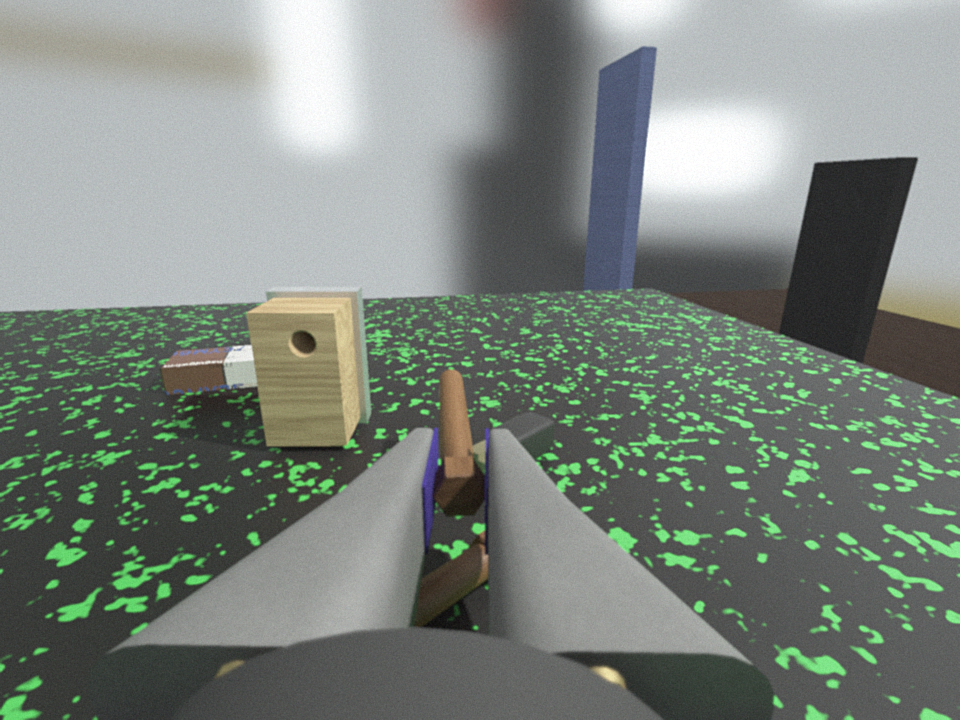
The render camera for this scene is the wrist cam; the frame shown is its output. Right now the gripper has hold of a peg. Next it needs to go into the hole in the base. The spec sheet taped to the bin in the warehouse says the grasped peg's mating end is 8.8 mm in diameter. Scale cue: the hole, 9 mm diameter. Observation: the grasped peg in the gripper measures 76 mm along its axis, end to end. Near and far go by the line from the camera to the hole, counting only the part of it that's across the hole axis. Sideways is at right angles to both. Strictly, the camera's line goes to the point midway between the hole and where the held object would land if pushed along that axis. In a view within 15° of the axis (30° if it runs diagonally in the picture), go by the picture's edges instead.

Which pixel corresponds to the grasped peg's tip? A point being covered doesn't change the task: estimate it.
(450, 379)
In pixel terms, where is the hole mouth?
(302, 343)
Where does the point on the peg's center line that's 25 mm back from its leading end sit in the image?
(452, 406)
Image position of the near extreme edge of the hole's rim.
(307, 333)
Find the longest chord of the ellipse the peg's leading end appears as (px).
18 px
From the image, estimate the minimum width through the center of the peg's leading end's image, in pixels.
17 px
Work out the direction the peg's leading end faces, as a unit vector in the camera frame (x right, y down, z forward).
[-0.09, -0.32, 0.95]
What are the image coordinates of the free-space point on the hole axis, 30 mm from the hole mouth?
(271, 372)
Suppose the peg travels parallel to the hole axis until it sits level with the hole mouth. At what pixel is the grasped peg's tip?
(450, 379)
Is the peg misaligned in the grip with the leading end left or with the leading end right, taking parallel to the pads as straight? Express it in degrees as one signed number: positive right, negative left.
-6
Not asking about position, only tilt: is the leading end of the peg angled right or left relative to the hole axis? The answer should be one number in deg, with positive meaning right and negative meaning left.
-3
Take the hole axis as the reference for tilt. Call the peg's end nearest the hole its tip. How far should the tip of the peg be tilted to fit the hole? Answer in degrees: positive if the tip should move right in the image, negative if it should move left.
+3°
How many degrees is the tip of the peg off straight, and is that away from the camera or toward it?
2°, away from the camera
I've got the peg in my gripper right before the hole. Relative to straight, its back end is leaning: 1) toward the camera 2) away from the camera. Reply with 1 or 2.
1
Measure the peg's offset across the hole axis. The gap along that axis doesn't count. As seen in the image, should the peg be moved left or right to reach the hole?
Left
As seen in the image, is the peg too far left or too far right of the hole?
Too far right
